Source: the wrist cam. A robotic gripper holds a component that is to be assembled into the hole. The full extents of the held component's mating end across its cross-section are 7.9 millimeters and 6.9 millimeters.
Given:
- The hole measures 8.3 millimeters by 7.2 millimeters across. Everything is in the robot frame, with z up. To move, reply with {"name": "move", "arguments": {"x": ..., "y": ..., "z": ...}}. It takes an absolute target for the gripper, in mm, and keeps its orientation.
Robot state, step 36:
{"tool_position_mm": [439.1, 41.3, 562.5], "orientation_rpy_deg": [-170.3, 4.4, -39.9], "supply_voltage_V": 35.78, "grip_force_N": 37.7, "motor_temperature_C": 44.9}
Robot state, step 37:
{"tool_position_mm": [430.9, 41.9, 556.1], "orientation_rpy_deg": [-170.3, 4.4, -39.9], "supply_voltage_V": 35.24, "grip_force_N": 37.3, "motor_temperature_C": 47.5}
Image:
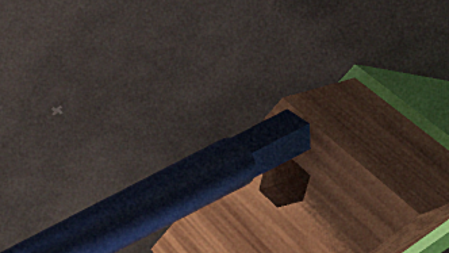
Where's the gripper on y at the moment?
41.9 mm

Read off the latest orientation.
[-170.3, 4.4, -39.9]

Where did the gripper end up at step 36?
[439.1, 41.3, 562.5]

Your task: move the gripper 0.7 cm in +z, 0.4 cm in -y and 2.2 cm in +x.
{"name": "move", "arguments": {"x": 452.9, "y": 37.9, "z": 563.1}}
